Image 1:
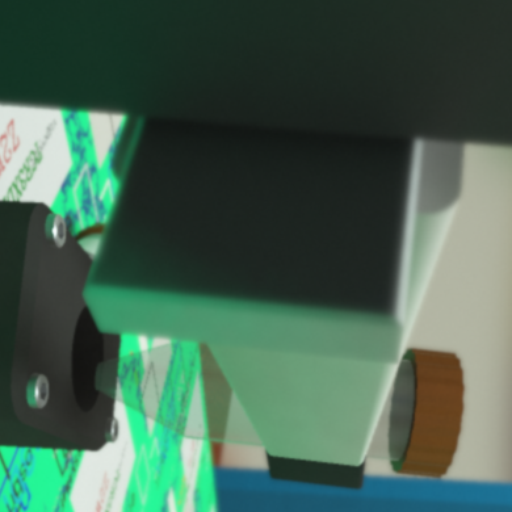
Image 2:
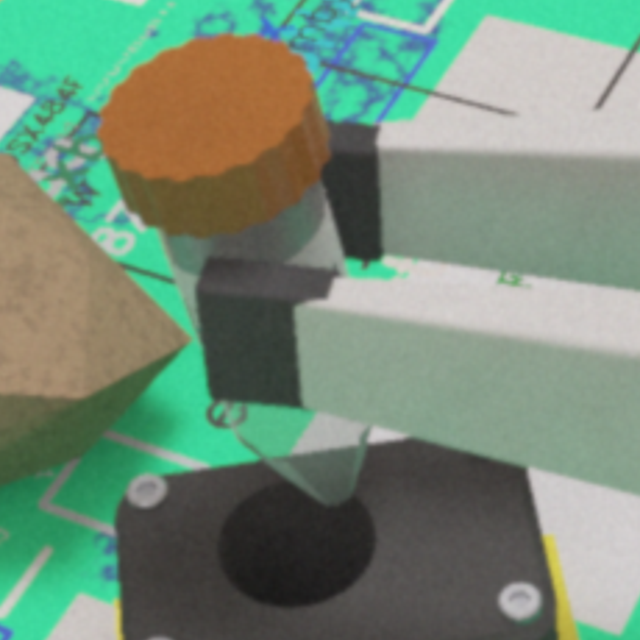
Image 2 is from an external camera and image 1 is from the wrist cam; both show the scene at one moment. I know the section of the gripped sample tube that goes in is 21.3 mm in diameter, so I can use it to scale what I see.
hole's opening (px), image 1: (88, 358)
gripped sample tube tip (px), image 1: (97, 376)
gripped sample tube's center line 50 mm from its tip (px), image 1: (340, 403)
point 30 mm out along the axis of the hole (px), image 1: (229, 366)
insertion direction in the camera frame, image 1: [-1.00, -0.05, 0.02]
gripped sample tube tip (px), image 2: (334, 490)
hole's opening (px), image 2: (296, 542)
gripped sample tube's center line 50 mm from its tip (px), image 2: (250, 239)
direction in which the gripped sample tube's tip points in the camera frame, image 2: [0.21, 0.68, 0.71]
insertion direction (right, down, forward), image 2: [0.10, 0.67, 0.74]
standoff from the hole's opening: 4.3 mm
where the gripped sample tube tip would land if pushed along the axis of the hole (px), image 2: (337, 508)
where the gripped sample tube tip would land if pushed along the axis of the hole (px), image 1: (77, 375)
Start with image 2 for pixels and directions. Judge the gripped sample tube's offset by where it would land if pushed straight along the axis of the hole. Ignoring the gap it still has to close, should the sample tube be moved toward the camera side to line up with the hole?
Yes
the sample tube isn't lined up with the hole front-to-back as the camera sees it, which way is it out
back, away from the camera
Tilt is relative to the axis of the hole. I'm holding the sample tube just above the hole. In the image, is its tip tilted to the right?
Yes
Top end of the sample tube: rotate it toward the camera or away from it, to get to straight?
Toward
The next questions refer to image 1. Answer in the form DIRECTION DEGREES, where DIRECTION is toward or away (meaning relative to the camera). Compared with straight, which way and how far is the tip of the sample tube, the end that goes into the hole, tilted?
toward 5.9
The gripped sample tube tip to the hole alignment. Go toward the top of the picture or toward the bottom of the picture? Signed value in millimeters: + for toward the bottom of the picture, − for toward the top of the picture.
-3.5
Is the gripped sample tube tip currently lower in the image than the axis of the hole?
yes
